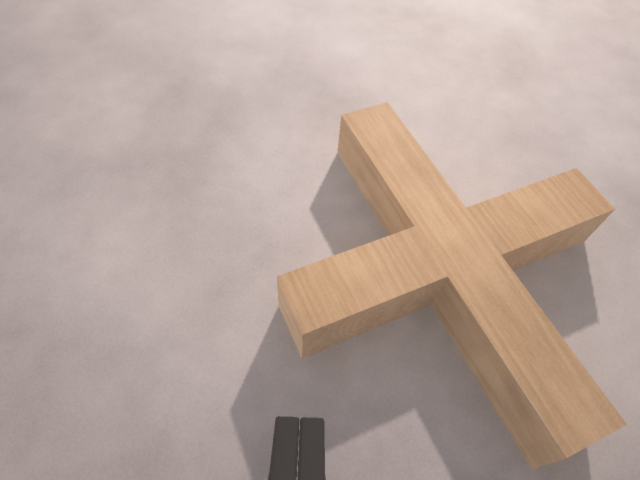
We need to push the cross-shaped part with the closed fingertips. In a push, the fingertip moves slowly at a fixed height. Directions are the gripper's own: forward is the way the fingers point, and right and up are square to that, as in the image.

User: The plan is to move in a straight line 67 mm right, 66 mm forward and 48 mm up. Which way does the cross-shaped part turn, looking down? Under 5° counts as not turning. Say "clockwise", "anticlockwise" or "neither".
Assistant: neither
